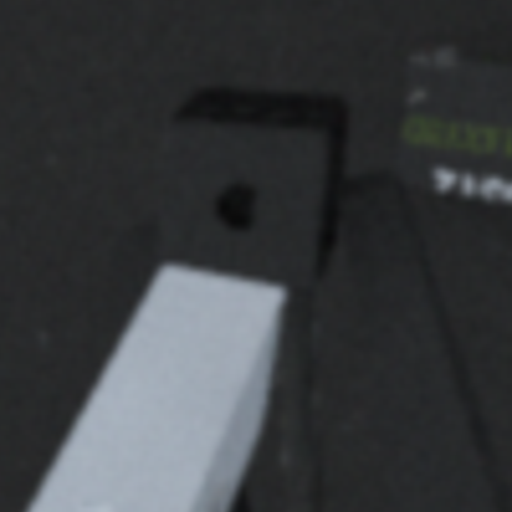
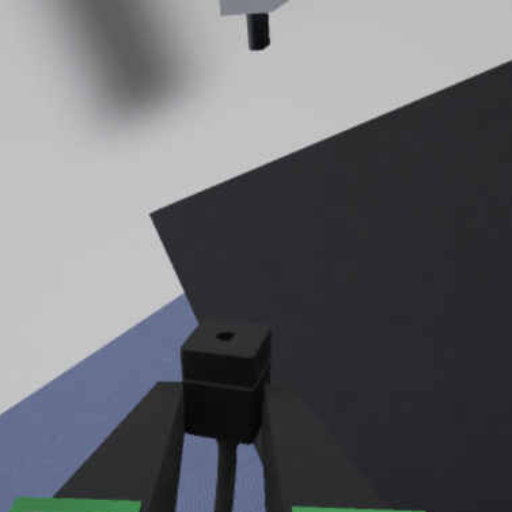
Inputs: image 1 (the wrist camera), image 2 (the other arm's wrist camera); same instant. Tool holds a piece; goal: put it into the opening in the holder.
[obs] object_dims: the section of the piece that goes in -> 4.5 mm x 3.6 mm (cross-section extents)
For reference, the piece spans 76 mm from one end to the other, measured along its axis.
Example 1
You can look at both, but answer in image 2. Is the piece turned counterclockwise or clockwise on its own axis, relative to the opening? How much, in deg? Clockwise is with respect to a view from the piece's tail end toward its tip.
6° clockwise

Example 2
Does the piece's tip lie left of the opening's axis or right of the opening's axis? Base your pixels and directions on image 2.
Right

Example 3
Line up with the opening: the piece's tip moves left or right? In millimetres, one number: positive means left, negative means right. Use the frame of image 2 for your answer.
+7.1

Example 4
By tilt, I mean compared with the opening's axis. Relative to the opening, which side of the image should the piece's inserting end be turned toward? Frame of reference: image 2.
Left
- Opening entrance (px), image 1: (240, 207)
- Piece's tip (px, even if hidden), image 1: (228, 312)
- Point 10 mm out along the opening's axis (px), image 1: (227, 226)
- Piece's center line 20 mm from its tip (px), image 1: (180, 414)
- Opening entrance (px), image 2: (226, 335)
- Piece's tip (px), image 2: (260, 47)
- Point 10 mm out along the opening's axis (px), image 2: (226, 295)
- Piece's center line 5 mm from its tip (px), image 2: (258, 18)
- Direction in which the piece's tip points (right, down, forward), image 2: [0.15, 0.78, 0.61]
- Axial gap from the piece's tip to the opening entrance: 59.6 mm
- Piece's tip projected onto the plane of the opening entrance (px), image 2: (257, 332)
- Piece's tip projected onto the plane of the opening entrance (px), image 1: (303, 179)
